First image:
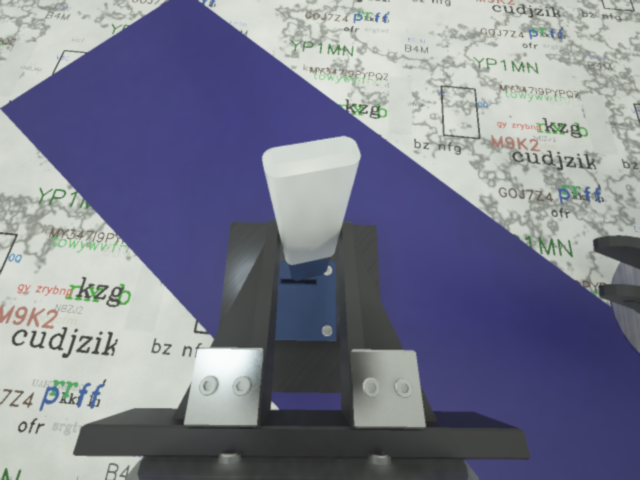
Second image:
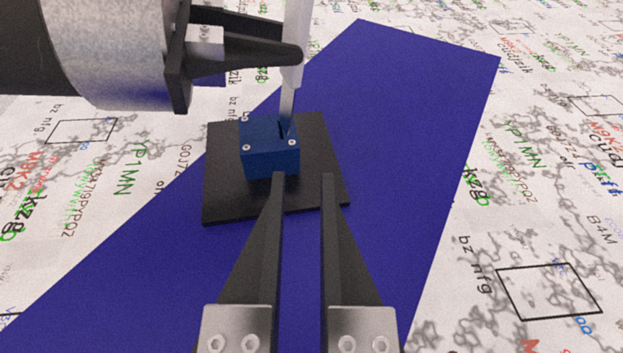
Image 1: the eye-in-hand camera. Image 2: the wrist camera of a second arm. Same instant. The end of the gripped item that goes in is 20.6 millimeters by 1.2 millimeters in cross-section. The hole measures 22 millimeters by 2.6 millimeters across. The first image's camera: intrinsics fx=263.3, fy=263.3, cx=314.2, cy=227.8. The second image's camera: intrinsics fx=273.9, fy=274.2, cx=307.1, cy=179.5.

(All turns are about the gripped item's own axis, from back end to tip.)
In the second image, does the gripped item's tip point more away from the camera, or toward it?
away
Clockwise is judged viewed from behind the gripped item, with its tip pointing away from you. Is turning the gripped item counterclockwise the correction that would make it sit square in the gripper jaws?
no
